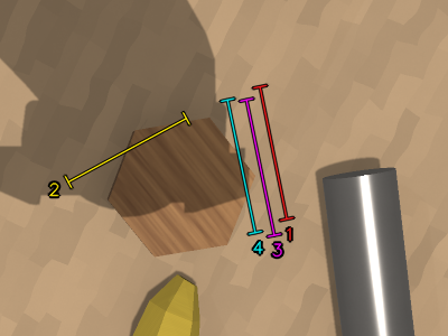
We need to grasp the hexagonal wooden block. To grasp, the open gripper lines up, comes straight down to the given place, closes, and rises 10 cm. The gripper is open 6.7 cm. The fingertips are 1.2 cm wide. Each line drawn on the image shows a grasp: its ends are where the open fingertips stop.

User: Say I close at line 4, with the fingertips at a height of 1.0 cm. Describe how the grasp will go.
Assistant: It slips out as the fingers close.
